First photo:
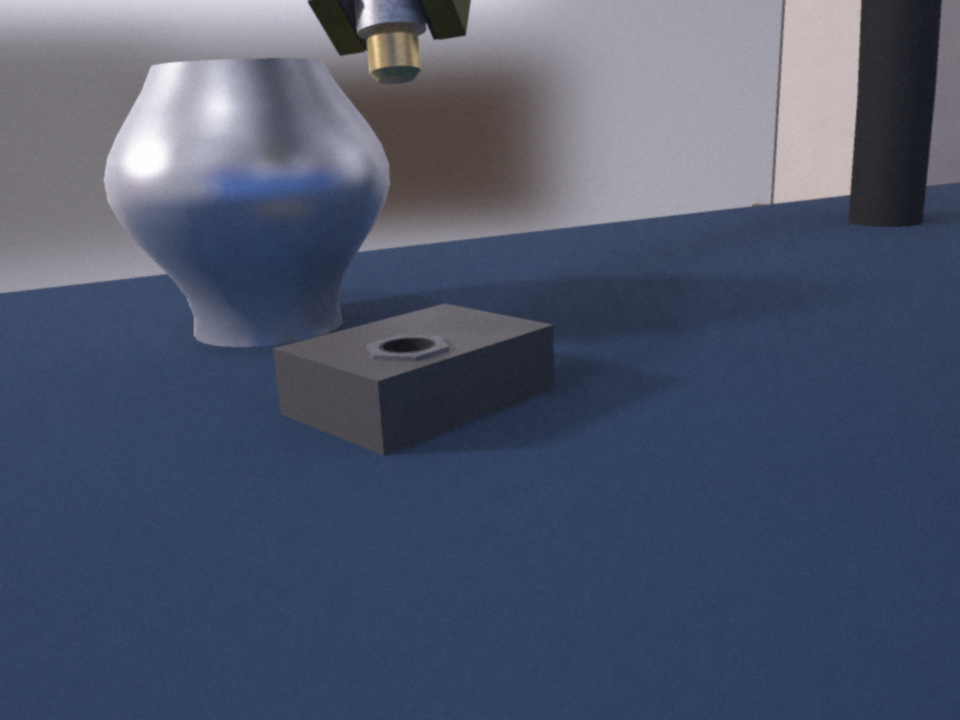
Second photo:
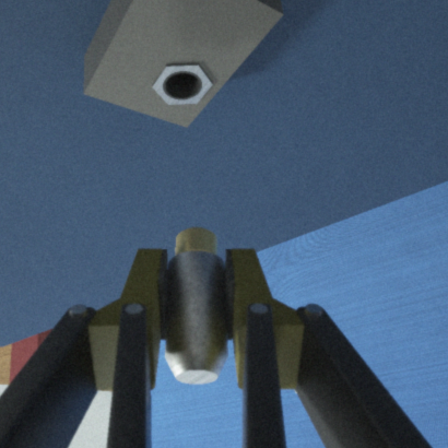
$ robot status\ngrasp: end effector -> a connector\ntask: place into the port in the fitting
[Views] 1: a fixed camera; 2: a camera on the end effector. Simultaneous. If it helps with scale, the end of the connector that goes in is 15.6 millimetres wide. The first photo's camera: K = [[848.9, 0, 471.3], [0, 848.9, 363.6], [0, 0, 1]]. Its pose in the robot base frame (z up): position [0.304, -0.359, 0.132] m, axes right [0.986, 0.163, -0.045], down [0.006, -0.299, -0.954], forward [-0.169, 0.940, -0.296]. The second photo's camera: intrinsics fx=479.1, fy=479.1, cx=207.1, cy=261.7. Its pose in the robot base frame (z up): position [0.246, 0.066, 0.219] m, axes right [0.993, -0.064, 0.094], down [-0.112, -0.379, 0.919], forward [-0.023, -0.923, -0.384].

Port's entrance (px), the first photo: [407, 345]
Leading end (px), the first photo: [396, 80]
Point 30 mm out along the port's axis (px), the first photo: [400, 251]
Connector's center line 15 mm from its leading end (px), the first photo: [391, 28]
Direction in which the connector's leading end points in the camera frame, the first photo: [0.08, 0.99, 0.12]
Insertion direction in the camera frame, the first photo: [0.05, 0.95, 0.30]
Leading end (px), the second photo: [196, 235]
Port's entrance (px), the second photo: [182, 86]
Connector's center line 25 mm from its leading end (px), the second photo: [196, 292]
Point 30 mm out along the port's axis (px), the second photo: [187, 139]
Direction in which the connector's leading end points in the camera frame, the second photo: [-0.01, -0.84, 0.53]
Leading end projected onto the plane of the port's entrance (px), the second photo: [181, 72]
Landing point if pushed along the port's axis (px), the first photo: [413, 338]

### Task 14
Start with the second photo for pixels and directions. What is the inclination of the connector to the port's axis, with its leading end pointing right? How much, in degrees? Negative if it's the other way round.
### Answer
4.4

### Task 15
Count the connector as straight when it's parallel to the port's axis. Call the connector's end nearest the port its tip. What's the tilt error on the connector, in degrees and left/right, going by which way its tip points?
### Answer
4.4° right

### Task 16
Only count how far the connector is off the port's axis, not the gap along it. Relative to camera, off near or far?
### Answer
Near

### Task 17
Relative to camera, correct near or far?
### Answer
Far

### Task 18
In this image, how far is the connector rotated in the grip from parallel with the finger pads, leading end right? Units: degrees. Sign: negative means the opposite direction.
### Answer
0.0

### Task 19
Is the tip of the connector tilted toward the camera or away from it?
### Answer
away

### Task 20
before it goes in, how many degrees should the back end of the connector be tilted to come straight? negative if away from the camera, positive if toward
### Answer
-9.8°

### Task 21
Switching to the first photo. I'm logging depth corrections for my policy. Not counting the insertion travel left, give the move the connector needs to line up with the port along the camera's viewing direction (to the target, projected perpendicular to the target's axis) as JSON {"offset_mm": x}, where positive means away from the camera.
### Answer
{"offset_mm": -8.0}

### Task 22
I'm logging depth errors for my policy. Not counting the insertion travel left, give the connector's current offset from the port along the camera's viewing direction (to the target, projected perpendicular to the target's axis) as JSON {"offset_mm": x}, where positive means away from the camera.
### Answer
{"offset_mm": 8.0}

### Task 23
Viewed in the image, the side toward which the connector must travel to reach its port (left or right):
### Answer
Left

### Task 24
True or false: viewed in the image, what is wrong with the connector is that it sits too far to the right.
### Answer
True
